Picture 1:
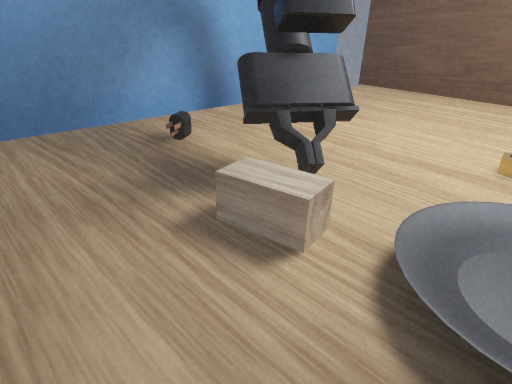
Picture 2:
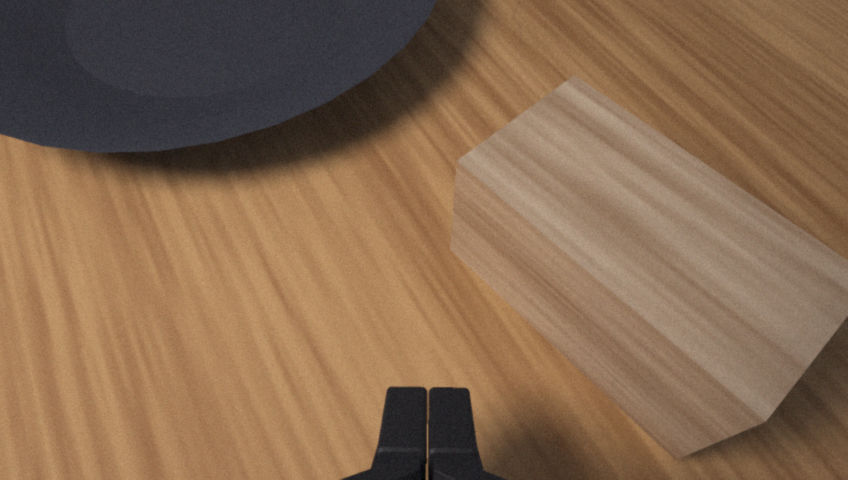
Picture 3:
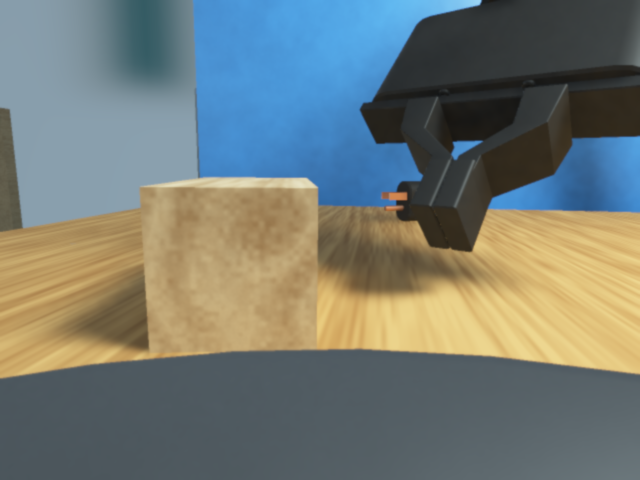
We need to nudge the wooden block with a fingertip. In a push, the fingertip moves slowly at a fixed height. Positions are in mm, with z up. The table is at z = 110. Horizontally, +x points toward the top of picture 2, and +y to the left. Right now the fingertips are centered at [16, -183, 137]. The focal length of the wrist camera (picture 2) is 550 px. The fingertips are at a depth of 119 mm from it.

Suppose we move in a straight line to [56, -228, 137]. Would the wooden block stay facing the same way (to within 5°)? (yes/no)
yes

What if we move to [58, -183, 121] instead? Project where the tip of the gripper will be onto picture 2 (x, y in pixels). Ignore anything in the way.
[426, 298]

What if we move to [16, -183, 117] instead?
[427, 458]

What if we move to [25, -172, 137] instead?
[379, 400]

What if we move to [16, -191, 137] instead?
[465, 443]

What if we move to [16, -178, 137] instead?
[402, 443]
